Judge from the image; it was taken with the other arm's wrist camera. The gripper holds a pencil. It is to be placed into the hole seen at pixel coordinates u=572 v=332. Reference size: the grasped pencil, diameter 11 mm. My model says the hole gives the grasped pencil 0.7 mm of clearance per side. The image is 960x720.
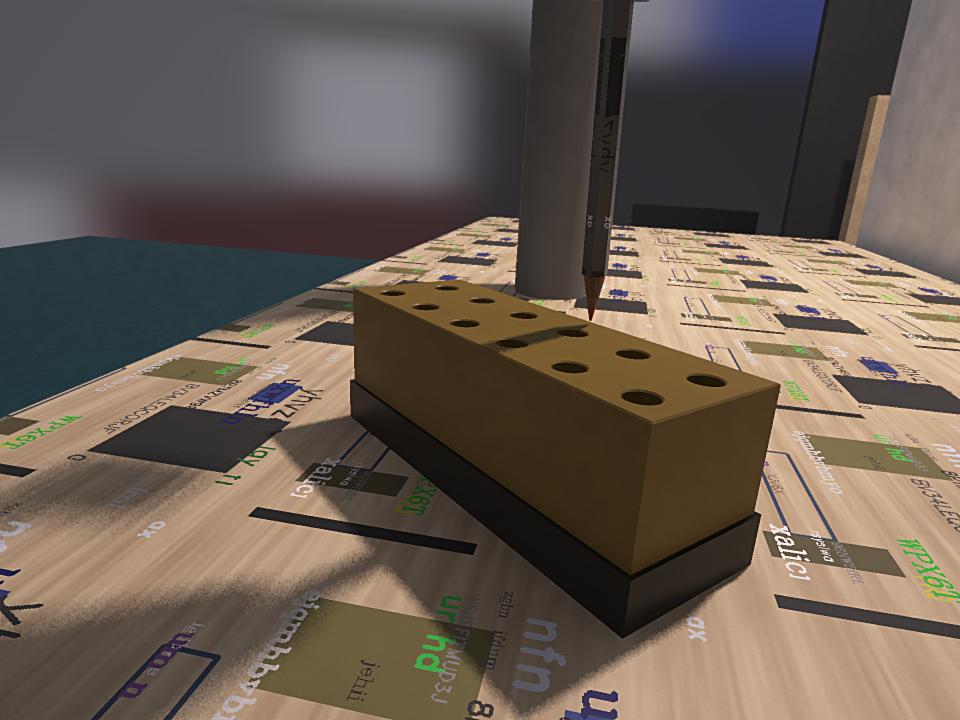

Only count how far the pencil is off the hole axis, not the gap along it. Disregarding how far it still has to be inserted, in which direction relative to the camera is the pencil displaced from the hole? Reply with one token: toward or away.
away

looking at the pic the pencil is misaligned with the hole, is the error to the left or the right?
to the right

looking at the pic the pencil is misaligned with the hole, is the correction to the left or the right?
to the left

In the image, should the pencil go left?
Yes

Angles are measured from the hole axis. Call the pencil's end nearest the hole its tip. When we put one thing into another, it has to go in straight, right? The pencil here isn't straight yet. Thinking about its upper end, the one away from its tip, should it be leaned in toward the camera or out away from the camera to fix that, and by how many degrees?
Out away from the camera, 6 degrees.
